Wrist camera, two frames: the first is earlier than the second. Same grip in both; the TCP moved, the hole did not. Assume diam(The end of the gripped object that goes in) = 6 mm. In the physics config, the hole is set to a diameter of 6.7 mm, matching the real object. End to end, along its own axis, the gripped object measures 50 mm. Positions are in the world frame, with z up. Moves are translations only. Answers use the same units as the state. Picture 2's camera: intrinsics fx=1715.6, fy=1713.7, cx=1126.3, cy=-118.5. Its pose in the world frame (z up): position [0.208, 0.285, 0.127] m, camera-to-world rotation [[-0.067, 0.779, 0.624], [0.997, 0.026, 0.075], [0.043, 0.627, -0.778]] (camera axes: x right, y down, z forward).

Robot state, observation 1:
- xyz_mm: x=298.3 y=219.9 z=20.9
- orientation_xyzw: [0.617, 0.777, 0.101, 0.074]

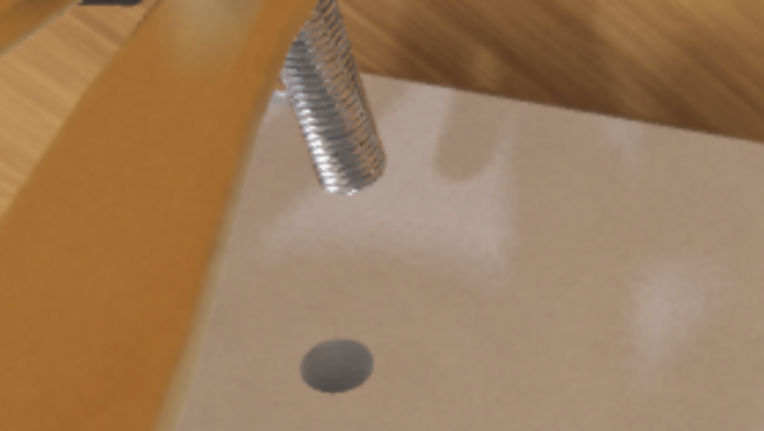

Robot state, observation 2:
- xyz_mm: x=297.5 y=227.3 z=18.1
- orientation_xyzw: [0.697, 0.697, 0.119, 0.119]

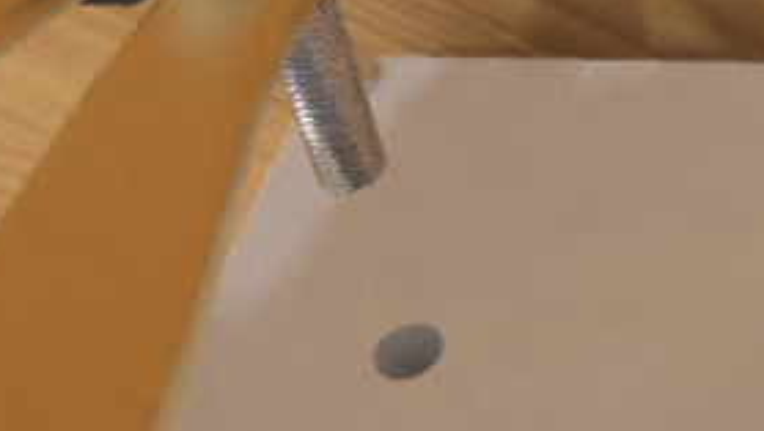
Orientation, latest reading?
[0.697, 0.697, 0.119, 0.119]
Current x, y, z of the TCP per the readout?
x=297.5 y=227.3 z=18.1
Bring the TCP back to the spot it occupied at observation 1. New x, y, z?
x=298.3 y=219.9 z=20.9
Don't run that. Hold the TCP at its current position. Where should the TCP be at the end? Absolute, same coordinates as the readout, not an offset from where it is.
x=297.5 y=227.3 z=18.1
